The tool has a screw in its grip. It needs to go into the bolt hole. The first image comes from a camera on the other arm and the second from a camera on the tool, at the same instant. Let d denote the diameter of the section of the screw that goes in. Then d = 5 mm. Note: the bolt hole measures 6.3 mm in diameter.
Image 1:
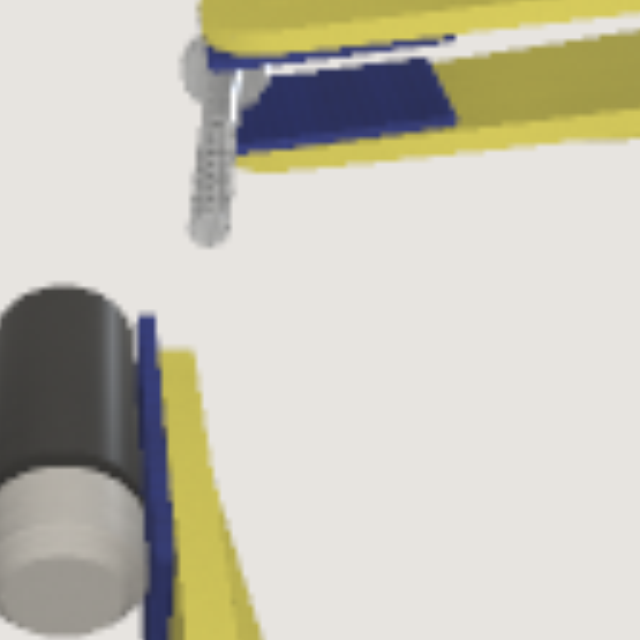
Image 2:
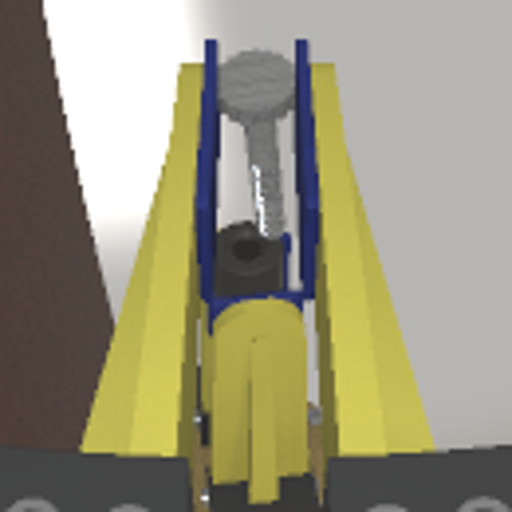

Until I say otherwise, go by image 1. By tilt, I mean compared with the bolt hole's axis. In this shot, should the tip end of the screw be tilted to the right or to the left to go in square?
It should be tilted to the right.
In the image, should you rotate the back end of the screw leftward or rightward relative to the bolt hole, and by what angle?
Leftward, 9°
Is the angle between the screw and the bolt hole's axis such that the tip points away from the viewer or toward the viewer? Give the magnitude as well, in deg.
4° away
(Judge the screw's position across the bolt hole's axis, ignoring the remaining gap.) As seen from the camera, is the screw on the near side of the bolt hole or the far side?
far
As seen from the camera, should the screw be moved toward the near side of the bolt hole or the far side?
near
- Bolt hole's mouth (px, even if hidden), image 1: x=63, y=339
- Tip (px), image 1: x=208, y=231
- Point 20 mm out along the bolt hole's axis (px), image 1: x=63, y=232
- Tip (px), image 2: x=271, y=227
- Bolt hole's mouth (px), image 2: x=246, y=245
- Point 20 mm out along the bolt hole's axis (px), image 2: x=246, y=174
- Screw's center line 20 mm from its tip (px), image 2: x=263, y=156
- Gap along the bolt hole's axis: 23.3 mm
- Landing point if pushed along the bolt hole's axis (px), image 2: x=270, y=311
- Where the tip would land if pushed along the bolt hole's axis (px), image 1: x=227, y=353
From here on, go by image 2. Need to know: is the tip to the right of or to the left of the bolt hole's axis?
Right
